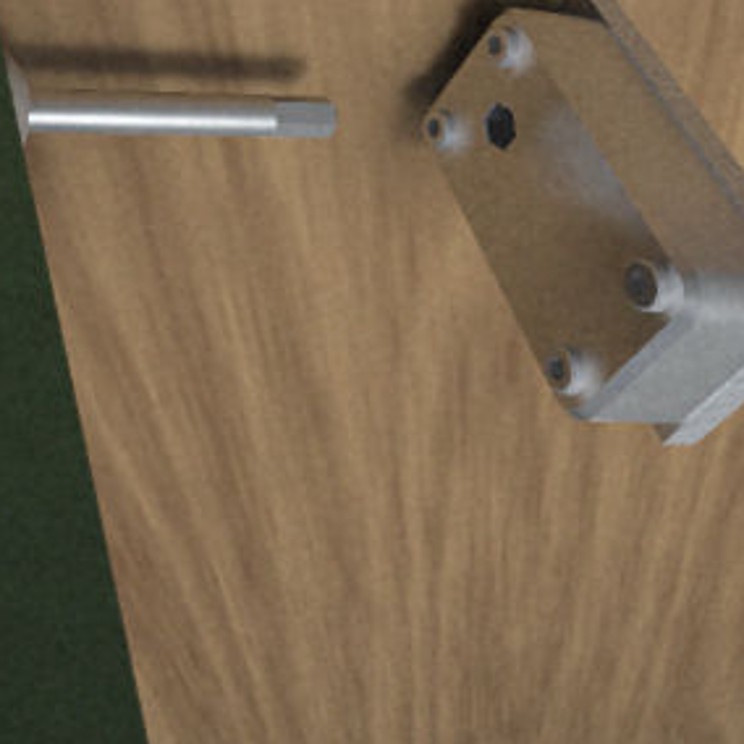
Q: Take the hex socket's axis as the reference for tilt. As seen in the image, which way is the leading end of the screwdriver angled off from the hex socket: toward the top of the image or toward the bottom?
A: top

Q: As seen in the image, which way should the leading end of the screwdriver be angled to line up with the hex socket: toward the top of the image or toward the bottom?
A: bottom

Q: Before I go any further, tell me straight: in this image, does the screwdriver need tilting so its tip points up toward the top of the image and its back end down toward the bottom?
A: No

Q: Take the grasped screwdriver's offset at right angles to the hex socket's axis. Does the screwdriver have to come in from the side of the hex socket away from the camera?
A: Yes

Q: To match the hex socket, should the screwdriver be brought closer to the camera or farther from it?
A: Closer

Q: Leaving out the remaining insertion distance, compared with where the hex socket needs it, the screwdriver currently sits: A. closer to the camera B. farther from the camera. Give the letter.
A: B

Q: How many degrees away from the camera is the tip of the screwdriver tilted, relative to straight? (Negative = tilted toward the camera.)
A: -2.3°

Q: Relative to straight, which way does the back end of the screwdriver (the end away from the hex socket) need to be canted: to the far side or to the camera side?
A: Camera side

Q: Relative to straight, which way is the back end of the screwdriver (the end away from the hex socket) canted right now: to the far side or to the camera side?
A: Far side

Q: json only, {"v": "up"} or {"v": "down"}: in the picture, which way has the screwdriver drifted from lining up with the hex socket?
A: {"v": "down"}

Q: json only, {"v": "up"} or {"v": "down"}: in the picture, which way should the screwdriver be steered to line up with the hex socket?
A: {"v": "up"}

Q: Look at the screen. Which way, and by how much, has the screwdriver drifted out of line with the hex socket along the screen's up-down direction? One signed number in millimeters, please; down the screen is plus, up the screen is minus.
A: +1.2 mm
